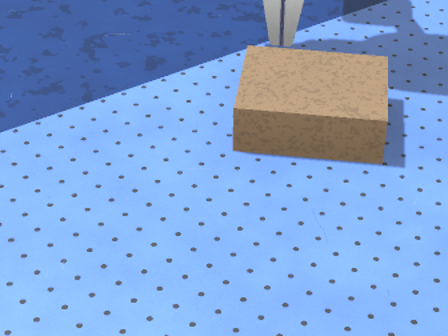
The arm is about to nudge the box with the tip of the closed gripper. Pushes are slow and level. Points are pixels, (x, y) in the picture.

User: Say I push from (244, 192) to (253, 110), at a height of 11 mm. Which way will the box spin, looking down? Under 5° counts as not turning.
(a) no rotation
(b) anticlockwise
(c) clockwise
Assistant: c
